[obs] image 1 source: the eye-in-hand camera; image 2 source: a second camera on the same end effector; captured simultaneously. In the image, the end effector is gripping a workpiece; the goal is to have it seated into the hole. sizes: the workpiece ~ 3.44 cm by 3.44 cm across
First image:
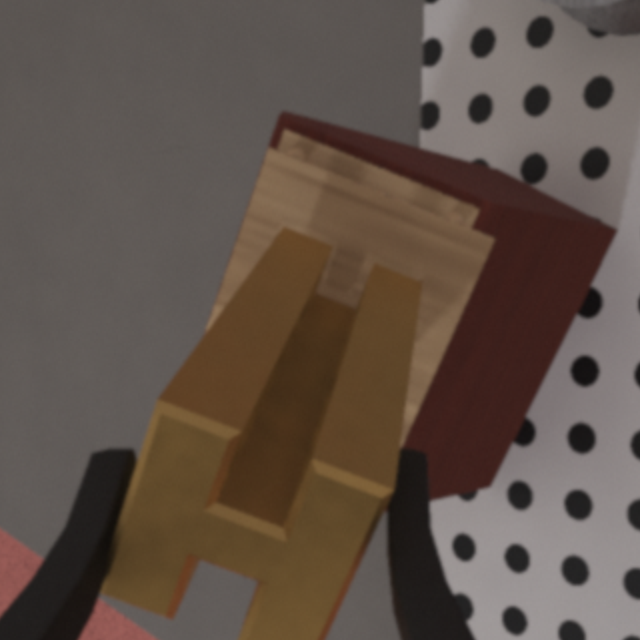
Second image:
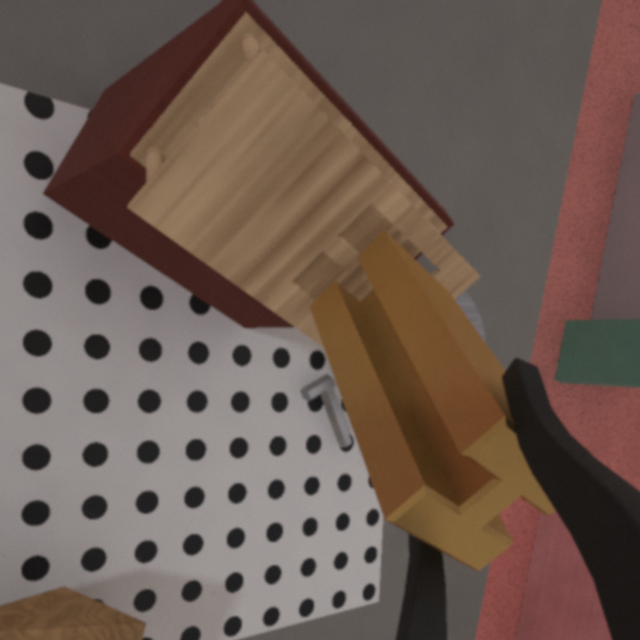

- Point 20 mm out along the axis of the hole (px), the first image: (323, 339)
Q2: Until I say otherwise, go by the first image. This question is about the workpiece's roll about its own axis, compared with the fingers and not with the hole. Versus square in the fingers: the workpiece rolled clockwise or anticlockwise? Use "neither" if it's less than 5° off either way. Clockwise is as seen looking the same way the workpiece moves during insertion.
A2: Clockwise
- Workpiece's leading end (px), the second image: (380, 297)
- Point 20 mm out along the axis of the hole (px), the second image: (381, 307)
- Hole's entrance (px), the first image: (327, 313)
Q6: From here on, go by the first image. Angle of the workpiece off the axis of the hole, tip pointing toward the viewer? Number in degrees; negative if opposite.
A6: 2.8
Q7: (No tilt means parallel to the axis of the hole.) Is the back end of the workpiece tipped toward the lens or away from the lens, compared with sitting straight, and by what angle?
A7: Away from the lens, 2.8°
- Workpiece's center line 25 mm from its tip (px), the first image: (313, 356)
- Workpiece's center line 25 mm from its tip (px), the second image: (400, 335)
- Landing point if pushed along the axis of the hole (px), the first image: (331, 304)
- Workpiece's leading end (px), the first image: (329, 318)
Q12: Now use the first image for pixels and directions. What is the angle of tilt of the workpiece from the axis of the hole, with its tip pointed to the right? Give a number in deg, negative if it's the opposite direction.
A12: 4.1
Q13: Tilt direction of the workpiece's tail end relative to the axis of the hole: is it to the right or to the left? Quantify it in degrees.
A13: 4.1° left
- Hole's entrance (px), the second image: (367, 275)
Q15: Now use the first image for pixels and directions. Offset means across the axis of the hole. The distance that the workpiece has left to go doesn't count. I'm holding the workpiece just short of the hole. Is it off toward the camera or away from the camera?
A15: It's off toward the camera.
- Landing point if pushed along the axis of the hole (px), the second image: (372, 280)
